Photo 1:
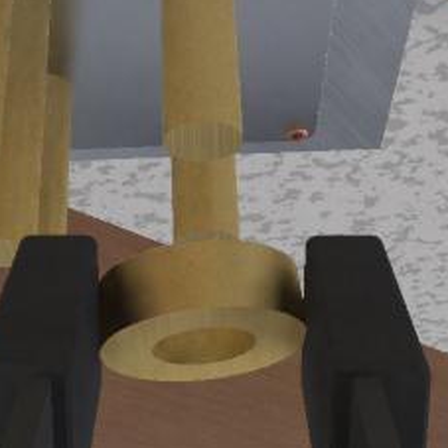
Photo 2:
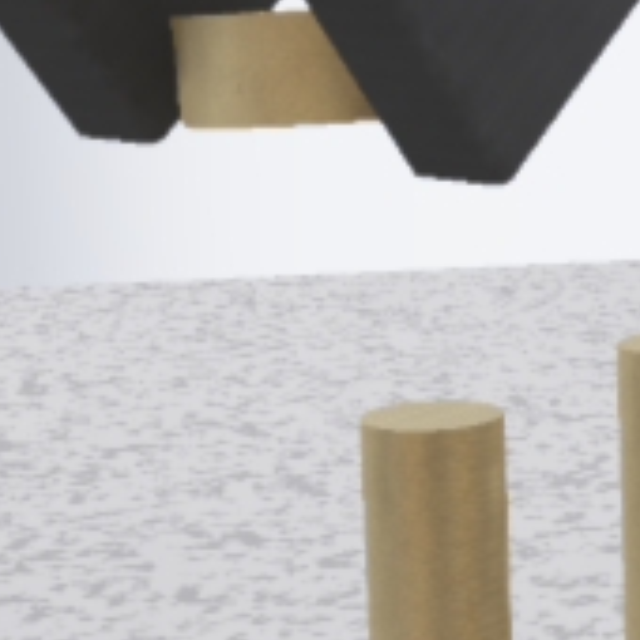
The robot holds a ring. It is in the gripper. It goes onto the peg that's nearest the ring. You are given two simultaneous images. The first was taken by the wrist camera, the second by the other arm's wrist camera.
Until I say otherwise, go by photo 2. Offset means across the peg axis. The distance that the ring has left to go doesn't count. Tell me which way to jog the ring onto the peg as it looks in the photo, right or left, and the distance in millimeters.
Right, 5.4 millimeters
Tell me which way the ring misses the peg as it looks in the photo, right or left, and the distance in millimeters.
Left, 5.4 millimeters
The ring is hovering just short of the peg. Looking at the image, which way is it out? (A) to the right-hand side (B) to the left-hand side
B
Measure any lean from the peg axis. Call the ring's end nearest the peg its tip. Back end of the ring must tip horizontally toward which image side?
Right
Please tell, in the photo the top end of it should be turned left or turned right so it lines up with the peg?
right
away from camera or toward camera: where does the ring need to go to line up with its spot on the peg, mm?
away from camera, 8.4 mm
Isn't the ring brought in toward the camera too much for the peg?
Yes
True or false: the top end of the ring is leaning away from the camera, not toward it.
True
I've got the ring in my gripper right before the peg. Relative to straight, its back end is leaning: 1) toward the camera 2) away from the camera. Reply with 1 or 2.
2
